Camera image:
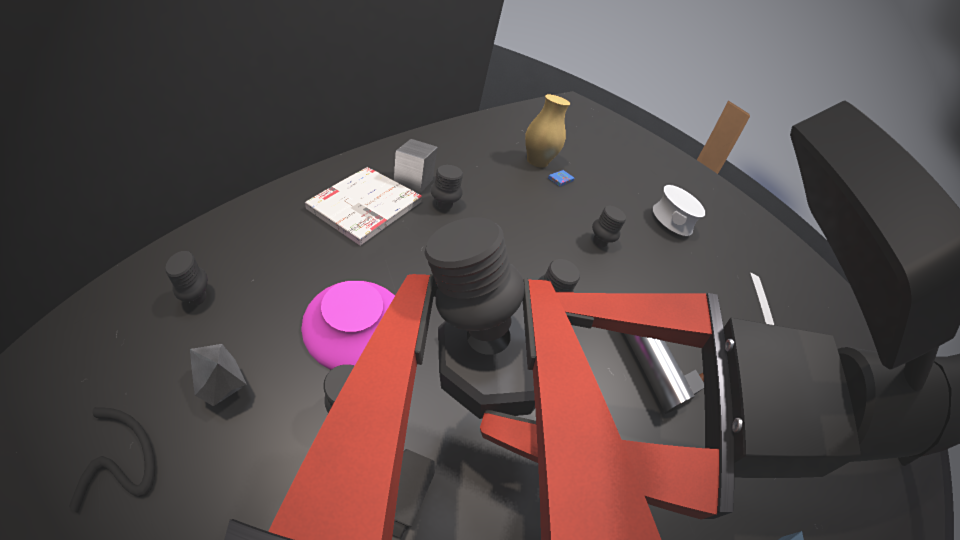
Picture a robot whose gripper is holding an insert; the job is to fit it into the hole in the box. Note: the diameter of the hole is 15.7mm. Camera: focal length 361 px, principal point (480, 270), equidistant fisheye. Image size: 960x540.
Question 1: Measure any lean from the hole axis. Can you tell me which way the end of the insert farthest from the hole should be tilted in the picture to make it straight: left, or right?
Right

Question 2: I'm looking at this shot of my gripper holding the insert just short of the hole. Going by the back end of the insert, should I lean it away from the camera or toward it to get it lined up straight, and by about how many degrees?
Toward the camera, 5.8°

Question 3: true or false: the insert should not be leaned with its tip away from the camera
false
